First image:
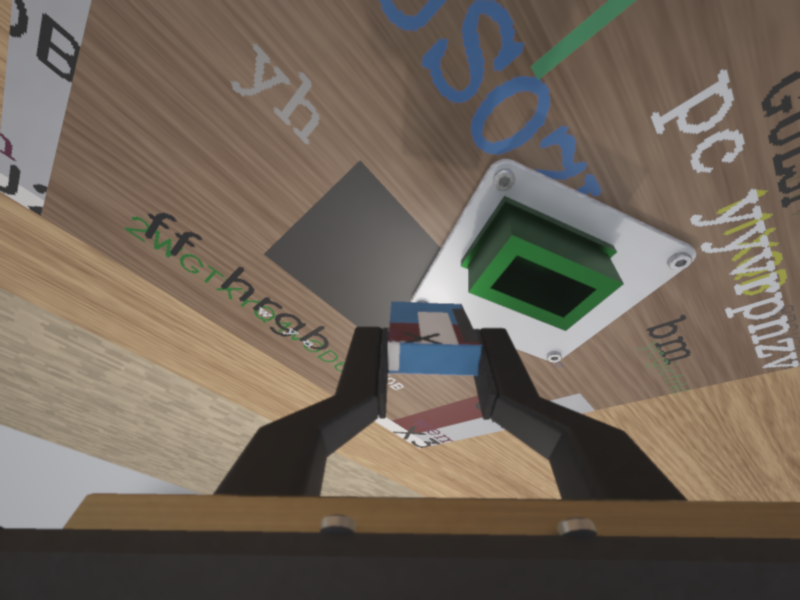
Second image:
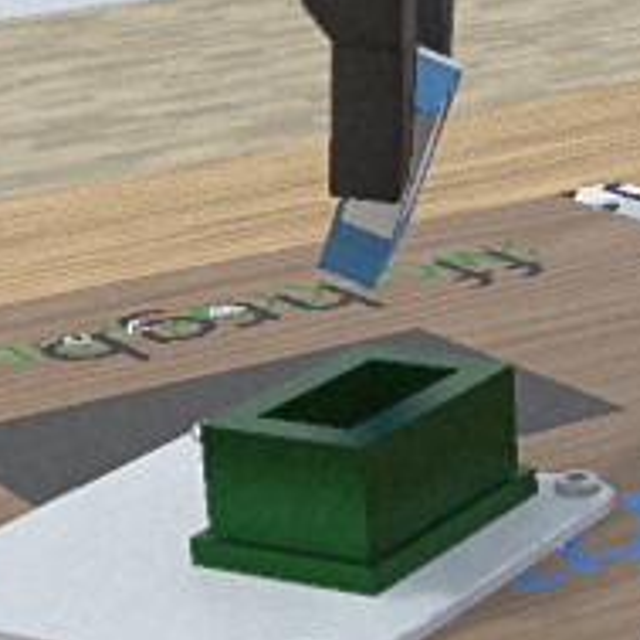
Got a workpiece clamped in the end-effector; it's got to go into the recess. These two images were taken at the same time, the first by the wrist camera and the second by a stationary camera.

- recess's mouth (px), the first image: [541, 288]
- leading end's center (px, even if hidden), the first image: [425, 314]
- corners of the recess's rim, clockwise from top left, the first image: [516, 254], [597, 289], [563, 317], [489, 288]
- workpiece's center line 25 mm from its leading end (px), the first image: [432, 351]
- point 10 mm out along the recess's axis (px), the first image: [547, 309]
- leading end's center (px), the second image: [361, 250]
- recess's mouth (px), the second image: [360, 392]
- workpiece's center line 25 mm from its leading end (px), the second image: [412, 104]
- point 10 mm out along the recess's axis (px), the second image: [355, 323]
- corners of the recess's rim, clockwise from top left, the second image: [253, 417], [371, 357], [462, 369], [348, 430]
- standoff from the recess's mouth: 10.7 mm
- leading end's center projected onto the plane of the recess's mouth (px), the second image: [366, 318]
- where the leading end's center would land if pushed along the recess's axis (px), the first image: [428, 293]
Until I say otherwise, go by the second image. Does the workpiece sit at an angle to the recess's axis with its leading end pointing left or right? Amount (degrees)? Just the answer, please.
left, 21°
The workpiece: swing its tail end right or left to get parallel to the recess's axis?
left
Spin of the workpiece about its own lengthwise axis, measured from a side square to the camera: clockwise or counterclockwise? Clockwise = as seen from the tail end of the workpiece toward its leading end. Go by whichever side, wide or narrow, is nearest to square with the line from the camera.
clockwise
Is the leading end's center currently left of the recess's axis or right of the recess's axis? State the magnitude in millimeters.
right, 1.6 mm
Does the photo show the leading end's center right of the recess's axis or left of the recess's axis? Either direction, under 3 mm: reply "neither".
neither
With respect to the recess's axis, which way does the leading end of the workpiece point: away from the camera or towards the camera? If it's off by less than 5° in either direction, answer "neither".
away
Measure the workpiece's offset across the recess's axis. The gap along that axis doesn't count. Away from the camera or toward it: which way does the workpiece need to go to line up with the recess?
toward
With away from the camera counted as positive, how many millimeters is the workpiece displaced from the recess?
38.4 mm
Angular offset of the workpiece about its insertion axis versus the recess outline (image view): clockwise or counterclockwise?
counterclockwise
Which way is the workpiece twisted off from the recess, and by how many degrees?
Counterclockwise, 21°
